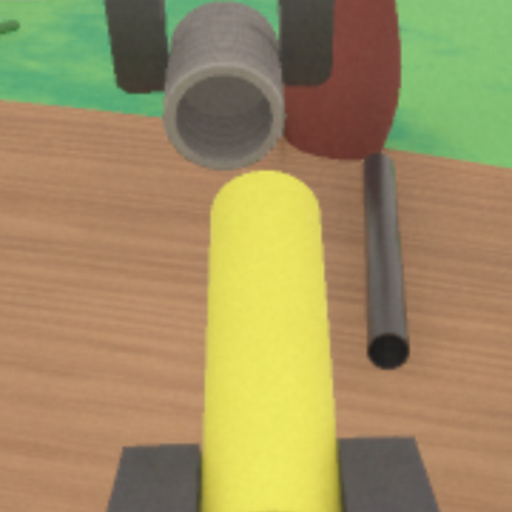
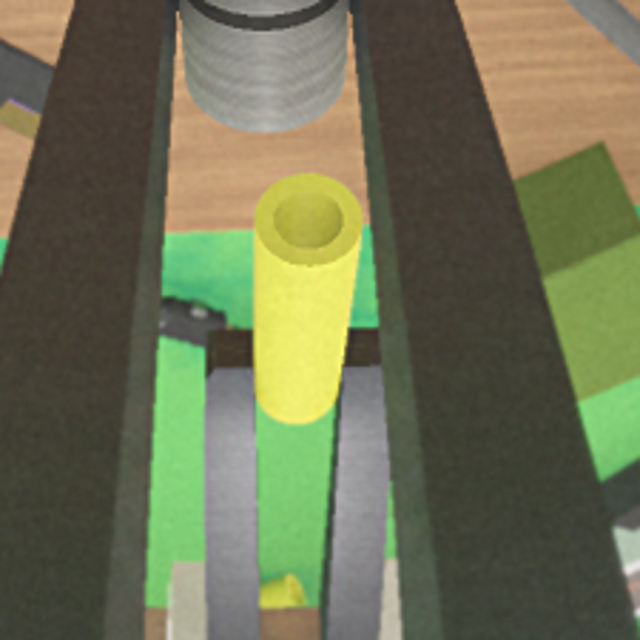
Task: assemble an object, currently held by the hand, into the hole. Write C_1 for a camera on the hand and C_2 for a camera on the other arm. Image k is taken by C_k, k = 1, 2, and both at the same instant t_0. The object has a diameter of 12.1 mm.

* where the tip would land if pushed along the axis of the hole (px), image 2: (312, 71)
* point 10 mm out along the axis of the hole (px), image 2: (266, 136)
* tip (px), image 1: (265, 216)
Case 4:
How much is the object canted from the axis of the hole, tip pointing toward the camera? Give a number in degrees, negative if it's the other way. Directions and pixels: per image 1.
5
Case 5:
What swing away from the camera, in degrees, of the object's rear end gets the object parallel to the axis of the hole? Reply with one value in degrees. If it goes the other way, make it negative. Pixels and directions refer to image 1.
-5
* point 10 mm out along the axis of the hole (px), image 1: (223, 155)
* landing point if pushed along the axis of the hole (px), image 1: (260, 117)
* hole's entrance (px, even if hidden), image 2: (265, 72)
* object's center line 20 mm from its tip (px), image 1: (267, 332)
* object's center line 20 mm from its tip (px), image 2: (302, 298)
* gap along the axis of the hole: 25 mm
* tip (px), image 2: (308, 219)
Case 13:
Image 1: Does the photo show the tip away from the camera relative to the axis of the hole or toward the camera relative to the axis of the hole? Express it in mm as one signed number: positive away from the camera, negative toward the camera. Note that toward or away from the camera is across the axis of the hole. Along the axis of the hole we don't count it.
0
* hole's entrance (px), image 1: (223, 118)
